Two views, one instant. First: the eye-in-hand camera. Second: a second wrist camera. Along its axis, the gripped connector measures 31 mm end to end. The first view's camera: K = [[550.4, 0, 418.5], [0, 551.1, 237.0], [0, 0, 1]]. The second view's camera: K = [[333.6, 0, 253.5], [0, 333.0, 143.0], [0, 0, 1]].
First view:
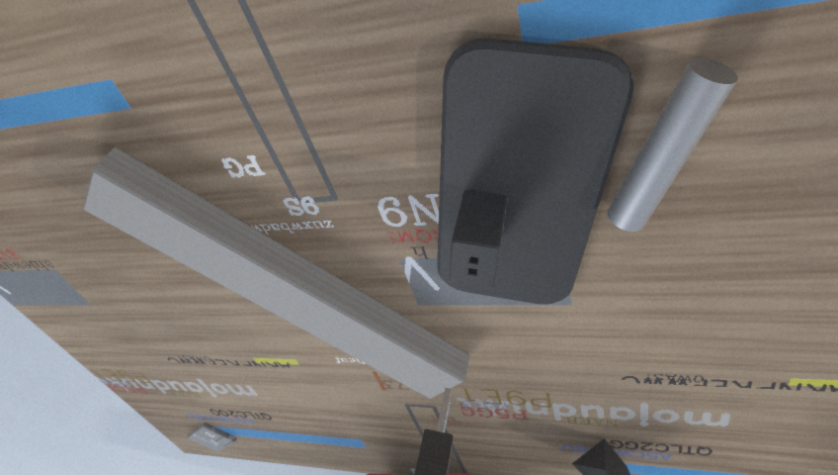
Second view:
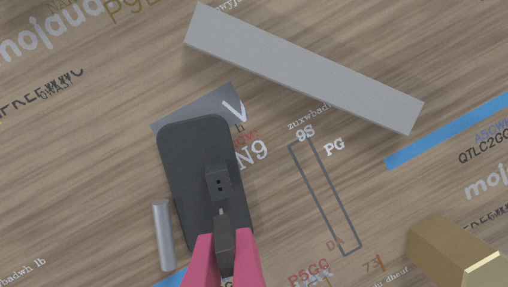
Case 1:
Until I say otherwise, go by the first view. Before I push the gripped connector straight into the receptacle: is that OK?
Yes. It's lined up and straight, so slide it straight in.
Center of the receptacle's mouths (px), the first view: (473, 266)
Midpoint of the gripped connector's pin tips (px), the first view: (447, 394)
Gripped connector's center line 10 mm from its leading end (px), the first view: (436, 452)
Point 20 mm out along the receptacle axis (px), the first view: (456, 348)
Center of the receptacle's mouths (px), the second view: (219, 186)
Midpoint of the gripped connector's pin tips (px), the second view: (222, 214)
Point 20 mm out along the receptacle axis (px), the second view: (221, 204)
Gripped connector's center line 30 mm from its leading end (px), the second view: (226, 263)
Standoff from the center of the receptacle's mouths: 29 mm
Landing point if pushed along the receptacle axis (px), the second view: (219, 185)
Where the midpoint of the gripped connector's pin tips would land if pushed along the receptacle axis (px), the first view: (473, 266)
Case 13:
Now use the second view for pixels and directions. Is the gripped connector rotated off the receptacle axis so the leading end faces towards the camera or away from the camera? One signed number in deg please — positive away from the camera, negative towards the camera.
0
